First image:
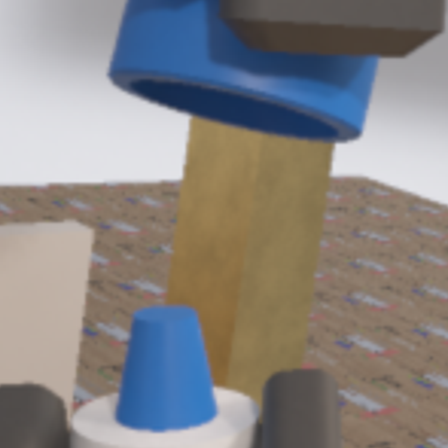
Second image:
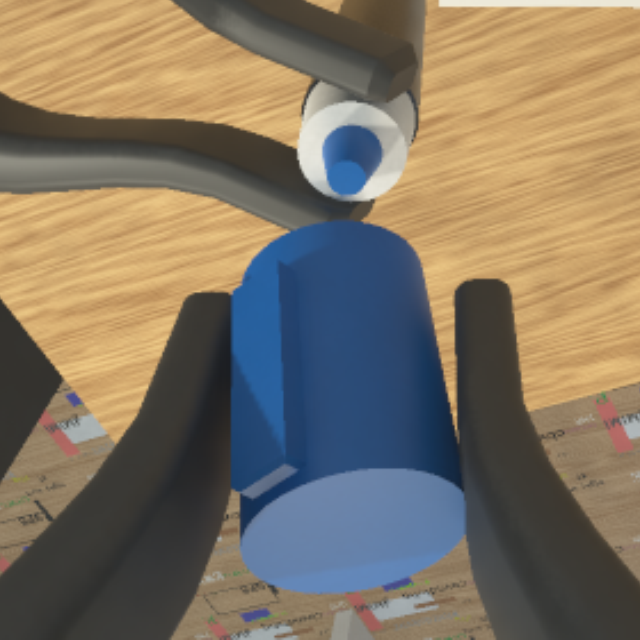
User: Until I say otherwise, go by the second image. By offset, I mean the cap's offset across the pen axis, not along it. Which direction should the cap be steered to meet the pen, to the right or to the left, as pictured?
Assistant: It should be steered to the left.
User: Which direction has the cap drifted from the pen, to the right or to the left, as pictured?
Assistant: It has drifted to the right.
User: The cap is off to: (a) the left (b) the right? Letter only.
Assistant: b
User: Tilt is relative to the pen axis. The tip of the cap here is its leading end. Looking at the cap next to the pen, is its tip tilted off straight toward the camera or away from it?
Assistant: Its tip is tilted off toward the camera.
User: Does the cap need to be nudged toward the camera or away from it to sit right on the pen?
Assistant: Toward it
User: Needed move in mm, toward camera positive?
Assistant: 5.4 mm
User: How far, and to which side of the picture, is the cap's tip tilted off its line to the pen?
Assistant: 13° to the left
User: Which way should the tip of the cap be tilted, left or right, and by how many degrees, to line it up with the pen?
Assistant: Right, 13 degrees
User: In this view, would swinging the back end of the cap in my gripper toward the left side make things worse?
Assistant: No
